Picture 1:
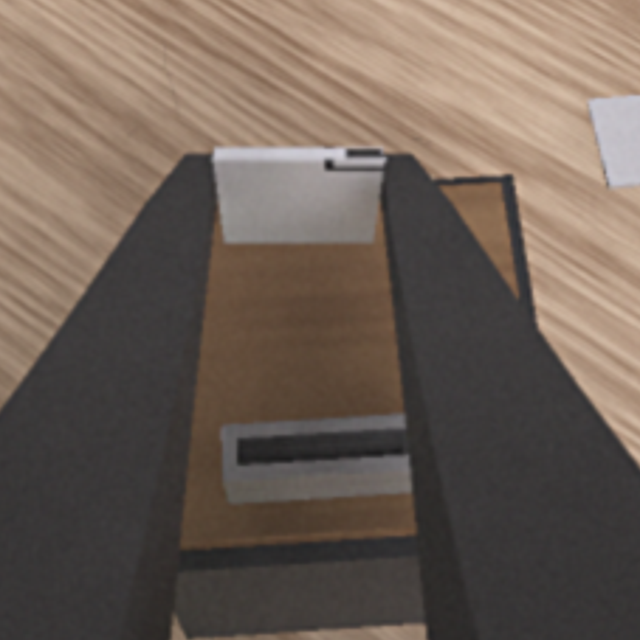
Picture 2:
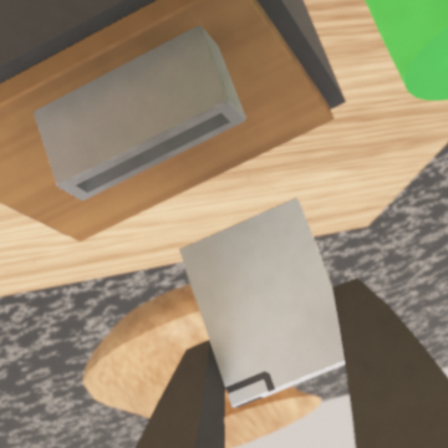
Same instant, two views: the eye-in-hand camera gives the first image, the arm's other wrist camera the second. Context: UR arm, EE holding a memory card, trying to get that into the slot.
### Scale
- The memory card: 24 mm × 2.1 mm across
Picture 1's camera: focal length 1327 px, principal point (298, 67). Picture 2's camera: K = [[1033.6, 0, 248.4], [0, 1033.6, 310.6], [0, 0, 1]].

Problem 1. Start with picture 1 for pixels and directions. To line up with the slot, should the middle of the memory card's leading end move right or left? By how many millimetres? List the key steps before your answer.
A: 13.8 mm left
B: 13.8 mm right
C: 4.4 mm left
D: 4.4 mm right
Leading end at (298, 236), slot at (323, 446)
Gap along the axis ≈ 4.1 mm
Pushed straight in, it lands at (298, 247)
Its miss has a component of 27.9 px left
Scale that way ≈ 6.33 px/mm
Offset = 27.9 / 6.33 = 4.4 mm
Answer: D
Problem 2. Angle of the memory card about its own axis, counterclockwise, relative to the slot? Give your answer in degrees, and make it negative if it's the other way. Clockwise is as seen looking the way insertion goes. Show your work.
Across its leading end, its midline runs from (224, 236) to (373, 236)
Matched to the slot, that would run from (224, 241) to (372, 232)
So it's rolled about 4° clockwise
Answer: -4
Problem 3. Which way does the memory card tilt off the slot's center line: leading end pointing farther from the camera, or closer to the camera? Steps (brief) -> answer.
If it were straight, the memory card would be seen about 24° from end-on
It's seen about 21° from end-on
Its tail end leans 24 - 21 = 3° closer to the camera, so its leading end points farther from the camera
Answer: farther
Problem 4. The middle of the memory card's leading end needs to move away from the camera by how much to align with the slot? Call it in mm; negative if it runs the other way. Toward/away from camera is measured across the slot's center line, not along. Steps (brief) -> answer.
Picture 1: leading end at (298, 236), slot at (323, 446)
Picture 2: leading end at (238, 224), slot at (152, 154)
Let g be the gap along the axis, d the offset away from picture 1's camera, and s the offset to the right in picture 1
s ≈ -4.4 mm
In picture 1 it looks 32.5 mm out along the axis: 0.27 g + 0.96 d + 0.04 s = 32.5
In picture 2 it looks 17.3 mm out along the axis: 0.9 g + 0.43 d + 0.08 s = 17.3
Solving: g = 3.9 mm, d = 32.9 mm
Answer: -32.9
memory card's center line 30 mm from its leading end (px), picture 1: (298, 159)
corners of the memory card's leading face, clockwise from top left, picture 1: (224, 230), (372, 230), (373, 242), (224, 242)
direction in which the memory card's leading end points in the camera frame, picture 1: [0.00, 0.48, 0.88]
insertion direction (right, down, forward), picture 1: [0.00, 0.52, 0.85]
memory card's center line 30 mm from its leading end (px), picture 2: (292, 372)
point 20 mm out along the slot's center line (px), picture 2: (192, 267)
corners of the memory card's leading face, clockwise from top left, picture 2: (178, 248), (296, 196), (299, 200), (182, 251)
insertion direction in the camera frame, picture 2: [-0.33, -0.90, 0.27]
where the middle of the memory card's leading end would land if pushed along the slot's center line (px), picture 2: (231, 205)
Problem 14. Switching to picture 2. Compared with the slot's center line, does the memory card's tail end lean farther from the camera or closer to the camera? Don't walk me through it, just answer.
closer
